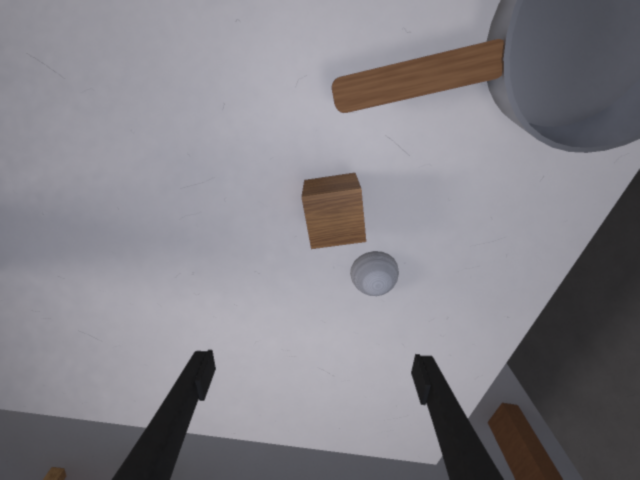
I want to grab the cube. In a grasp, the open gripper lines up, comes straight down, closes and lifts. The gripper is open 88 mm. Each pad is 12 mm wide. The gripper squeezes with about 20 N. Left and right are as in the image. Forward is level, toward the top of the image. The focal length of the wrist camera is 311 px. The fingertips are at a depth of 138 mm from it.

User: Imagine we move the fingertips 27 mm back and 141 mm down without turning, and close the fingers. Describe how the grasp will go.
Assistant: The fingers miss it, and close on air.

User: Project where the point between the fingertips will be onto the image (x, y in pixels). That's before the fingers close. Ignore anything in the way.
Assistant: [317, 254]

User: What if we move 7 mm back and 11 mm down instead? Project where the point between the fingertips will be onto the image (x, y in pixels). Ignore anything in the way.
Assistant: [314, 352]

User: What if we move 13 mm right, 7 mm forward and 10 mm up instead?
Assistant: [344, 369]

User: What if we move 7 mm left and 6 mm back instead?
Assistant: [298, 370]

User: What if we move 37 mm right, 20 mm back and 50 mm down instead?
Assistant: [376, 318]
